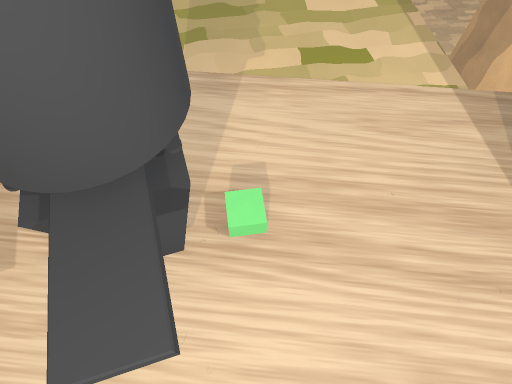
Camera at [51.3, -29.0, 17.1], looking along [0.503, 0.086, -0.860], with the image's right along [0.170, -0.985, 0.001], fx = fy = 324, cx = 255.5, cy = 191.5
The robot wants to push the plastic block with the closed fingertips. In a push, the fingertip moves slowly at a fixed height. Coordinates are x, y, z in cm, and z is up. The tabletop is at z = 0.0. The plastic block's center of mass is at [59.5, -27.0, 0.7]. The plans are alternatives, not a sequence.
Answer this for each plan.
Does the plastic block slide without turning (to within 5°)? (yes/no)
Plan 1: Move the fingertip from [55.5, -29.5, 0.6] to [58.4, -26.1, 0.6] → no
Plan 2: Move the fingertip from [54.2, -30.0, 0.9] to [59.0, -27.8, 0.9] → no
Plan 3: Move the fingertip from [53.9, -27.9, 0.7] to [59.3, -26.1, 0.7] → no
